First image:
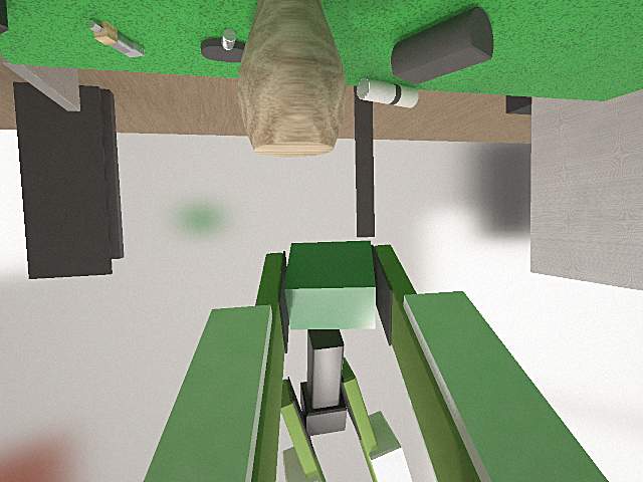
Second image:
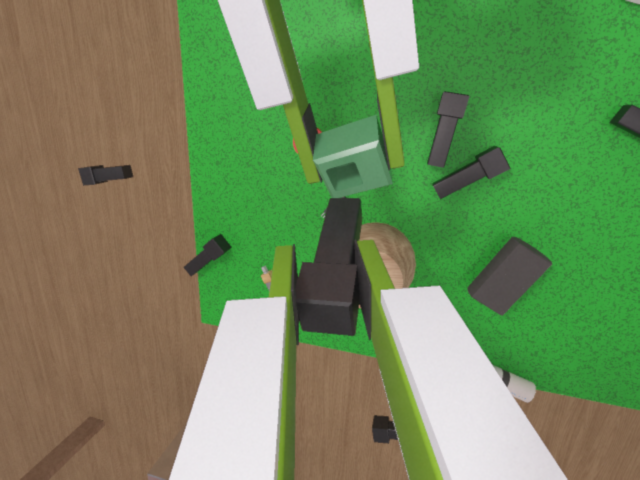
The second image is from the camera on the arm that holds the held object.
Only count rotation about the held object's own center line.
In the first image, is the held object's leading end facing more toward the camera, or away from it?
Toward

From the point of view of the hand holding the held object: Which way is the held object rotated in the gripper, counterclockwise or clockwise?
Counterclockwise
